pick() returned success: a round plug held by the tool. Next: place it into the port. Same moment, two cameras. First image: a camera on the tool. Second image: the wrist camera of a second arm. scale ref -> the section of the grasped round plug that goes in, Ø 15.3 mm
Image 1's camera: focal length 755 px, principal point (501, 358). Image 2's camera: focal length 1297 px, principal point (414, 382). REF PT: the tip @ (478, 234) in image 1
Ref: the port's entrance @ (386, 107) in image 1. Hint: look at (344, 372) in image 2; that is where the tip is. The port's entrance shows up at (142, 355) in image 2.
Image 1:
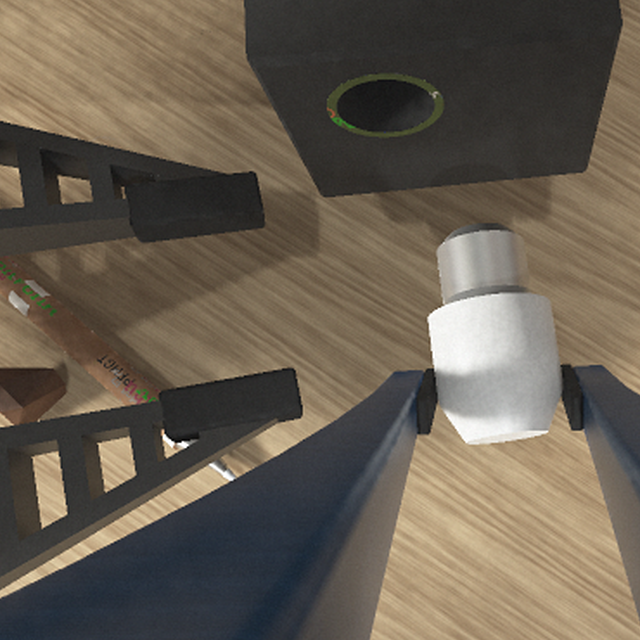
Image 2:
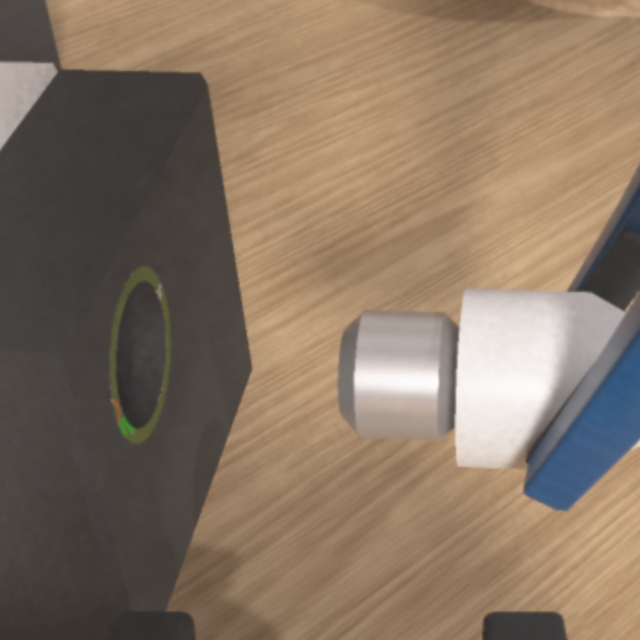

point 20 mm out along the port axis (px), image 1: (395, 221)
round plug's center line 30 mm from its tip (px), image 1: (502, 404)
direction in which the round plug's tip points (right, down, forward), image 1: [-0.14, -0.97, 0.20]
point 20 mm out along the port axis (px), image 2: (325, 364)
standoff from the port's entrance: 19 mm
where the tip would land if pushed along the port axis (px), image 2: (190, 364)
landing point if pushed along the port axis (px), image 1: (468, 136)

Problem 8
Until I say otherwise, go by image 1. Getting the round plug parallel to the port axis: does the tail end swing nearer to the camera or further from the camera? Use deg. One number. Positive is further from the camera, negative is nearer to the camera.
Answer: -1

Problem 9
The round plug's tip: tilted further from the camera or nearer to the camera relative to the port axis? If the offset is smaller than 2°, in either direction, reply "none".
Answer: none

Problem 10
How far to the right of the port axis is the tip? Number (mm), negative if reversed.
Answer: 14

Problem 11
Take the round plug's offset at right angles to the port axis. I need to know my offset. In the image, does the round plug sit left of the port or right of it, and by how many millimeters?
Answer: Right of it, 14 mm

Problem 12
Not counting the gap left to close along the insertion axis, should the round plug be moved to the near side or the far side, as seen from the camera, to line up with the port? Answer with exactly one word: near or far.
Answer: near

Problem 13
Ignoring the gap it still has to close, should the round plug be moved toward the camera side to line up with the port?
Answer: Yes

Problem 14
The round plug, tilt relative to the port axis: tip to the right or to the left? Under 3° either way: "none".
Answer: none

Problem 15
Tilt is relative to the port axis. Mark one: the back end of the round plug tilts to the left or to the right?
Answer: right

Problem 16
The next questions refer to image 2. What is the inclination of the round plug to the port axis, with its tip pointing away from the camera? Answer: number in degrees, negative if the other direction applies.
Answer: -2
